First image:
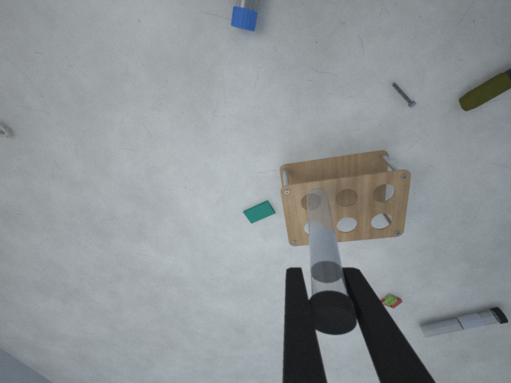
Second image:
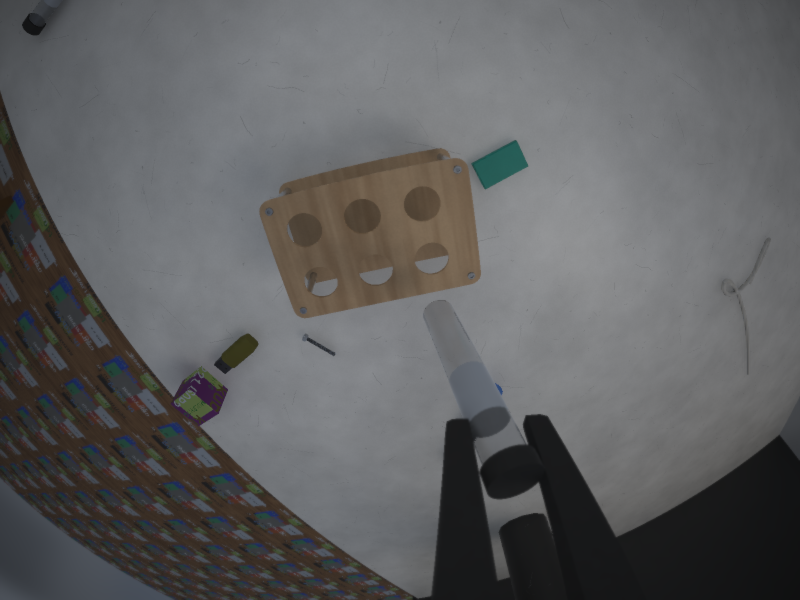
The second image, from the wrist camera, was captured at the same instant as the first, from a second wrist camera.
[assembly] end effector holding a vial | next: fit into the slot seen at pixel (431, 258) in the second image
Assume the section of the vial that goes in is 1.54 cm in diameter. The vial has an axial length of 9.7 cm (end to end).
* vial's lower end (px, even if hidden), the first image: (317, 196)
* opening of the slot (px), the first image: (311, 202)
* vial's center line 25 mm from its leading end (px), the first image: (319, 216)
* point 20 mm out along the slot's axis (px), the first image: (314, 215)
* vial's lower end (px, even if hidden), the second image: (438, 312)
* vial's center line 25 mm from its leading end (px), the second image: (452, 342)
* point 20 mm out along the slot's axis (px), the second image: (438, 275)
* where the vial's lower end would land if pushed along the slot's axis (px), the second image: (431, 291)
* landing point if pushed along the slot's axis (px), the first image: (313, 182)
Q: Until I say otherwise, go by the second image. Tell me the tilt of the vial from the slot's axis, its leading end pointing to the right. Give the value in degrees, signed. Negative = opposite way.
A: -5
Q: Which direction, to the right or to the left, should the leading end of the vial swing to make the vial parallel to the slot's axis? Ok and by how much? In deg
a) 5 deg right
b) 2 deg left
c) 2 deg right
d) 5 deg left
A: a
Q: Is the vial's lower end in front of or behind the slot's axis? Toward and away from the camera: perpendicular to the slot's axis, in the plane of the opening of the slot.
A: behind
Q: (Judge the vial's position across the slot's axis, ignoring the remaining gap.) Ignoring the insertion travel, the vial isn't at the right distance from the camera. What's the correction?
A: Bring it closer to the camera.
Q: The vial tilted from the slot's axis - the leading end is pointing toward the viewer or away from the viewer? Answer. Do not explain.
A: toward
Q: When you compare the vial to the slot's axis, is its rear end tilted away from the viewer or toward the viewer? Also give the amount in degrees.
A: 2 deg away
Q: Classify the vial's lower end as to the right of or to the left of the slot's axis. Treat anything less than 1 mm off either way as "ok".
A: left
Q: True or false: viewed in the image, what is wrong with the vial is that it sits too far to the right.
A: False
